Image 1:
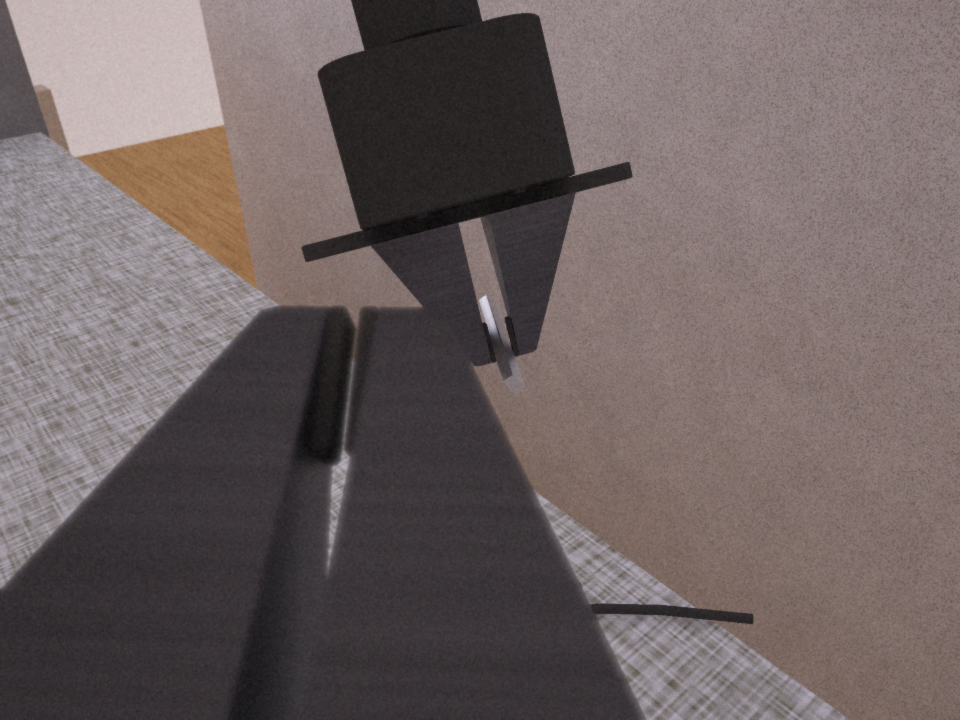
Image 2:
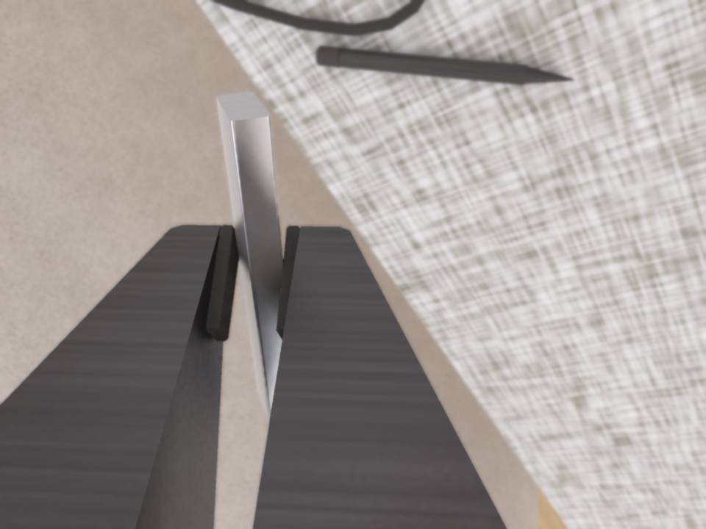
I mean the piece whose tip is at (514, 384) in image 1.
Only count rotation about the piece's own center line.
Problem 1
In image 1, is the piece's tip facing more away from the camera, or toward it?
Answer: Toward
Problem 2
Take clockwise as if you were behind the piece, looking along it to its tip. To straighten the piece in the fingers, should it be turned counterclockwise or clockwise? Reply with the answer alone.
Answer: Counterclockwise
